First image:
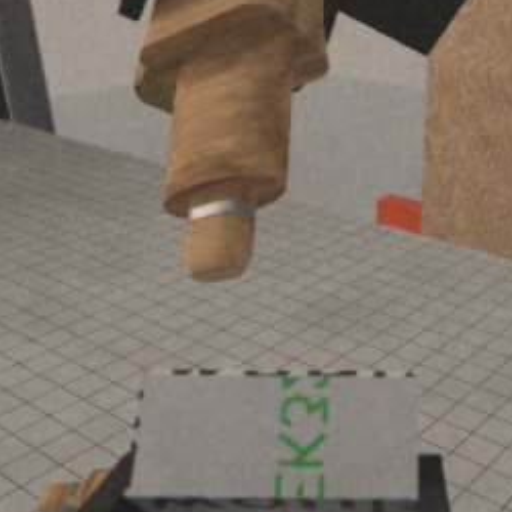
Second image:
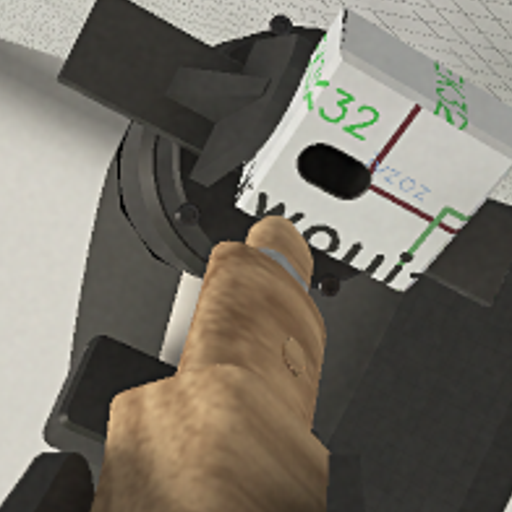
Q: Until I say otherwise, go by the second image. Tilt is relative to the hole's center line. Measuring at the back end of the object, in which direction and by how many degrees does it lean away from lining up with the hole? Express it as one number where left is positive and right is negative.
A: +3.0°

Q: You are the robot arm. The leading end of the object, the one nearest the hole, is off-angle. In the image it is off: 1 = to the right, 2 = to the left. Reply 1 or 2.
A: 1

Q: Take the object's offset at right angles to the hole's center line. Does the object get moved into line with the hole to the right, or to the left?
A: right

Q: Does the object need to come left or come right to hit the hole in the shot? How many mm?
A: Right, 6.2 mm

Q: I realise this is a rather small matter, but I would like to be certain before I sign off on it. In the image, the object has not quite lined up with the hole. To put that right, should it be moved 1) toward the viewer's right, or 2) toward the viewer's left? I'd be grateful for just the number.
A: 1

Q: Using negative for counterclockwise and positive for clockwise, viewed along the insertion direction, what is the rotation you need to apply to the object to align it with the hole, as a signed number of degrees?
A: -29.3°

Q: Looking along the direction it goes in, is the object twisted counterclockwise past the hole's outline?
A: No.

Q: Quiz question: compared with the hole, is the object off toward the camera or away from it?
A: Toward it

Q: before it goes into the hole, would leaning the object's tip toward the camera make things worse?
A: yes

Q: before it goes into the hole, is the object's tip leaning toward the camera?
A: yes

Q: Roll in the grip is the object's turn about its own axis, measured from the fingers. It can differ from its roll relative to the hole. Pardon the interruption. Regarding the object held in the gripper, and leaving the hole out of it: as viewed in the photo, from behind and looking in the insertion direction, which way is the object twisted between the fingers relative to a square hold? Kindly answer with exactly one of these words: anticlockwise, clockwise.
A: anticlockwise

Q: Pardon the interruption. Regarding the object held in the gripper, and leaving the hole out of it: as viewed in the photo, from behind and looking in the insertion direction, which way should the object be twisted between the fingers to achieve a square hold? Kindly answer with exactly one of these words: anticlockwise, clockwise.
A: clockwise

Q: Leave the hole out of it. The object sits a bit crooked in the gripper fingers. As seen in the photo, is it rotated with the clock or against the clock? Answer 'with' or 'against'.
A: against
